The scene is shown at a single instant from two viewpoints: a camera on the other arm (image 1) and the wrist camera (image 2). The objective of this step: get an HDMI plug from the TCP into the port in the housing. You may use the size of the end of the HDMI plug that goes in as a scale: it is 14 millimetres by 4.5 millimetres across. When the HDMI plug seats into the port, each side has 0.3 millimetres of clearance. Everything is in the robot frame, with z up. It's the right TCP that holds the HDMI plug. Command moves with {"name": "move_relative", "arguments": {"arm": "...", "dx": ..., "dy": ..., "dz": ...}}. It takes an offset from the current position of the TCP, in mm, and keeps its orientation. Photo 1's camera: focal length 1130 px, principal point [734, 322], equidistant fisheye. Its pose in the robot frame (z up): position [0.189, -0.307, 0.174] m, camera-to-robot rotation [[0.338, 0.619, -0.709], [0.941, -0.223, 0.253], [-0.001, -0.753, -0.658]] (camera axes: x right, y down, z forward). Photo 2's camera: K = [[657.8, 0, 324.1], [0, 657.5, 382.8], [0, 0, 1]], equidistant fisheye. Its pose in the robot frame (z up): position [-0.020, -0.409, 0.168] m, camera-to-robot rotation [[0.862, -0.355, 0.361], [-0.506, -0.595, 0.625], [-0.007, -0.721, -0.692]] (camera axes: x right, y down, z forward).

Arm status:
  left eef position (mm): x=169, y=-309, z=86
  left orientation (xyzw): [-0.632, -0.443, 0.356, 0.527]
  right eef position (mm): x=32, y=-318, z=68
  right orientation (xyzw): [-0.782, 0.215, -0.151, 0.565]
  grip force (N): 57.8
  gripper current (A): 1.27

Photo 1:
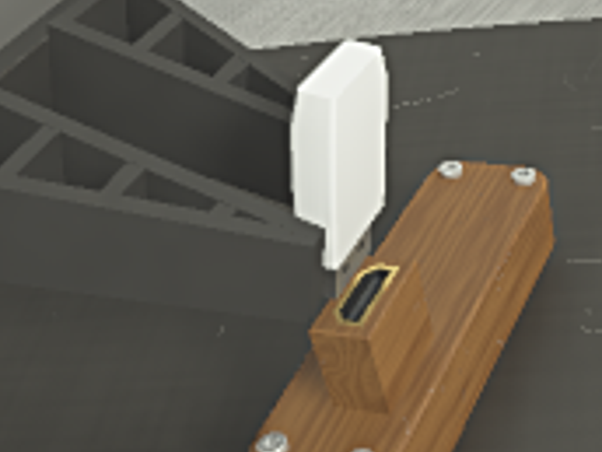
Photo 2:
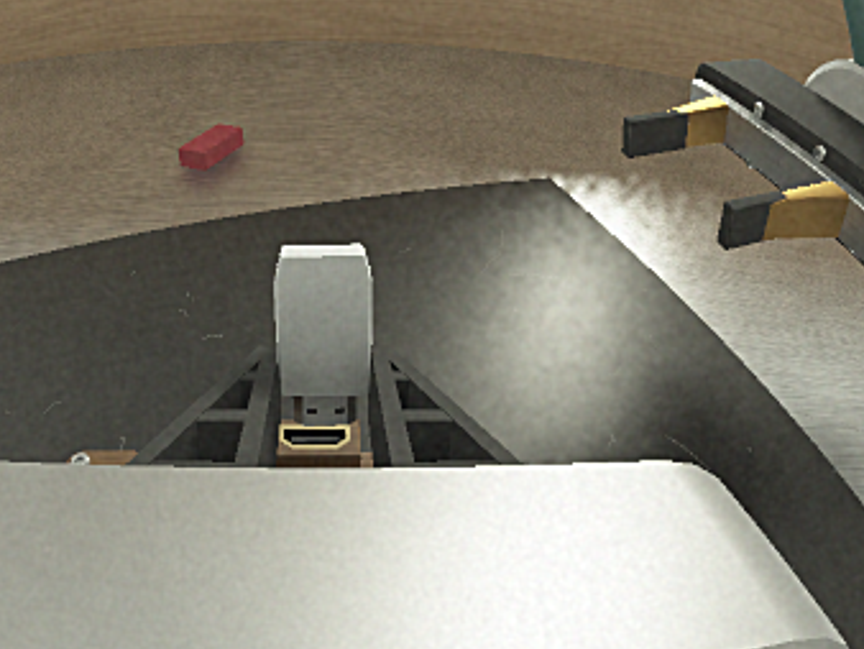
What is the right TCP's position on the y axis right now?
-318
